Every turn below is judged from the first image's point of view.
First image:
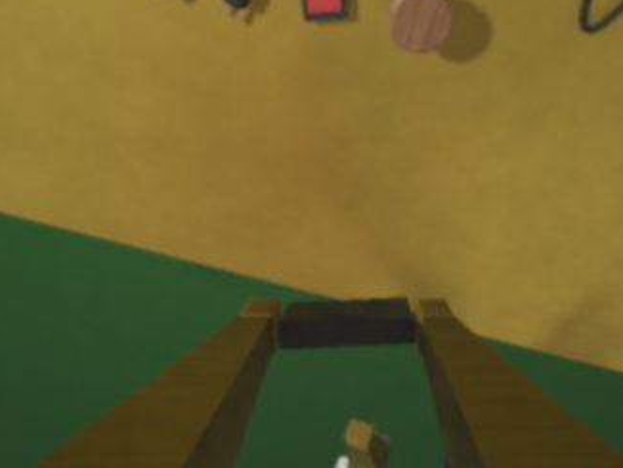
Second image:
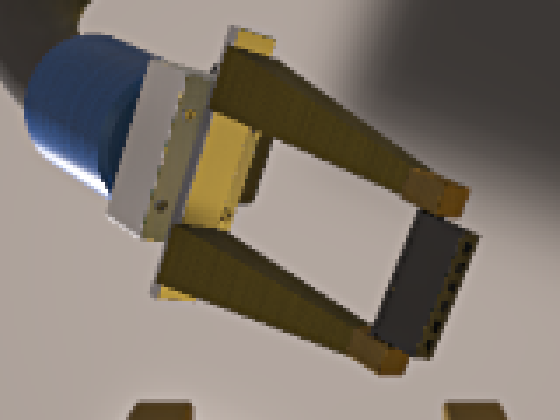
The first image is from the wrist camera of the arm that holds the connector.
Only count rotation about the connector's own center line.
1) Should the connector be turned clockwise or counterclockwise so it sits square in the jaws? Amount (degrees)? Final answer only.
3° clockwise
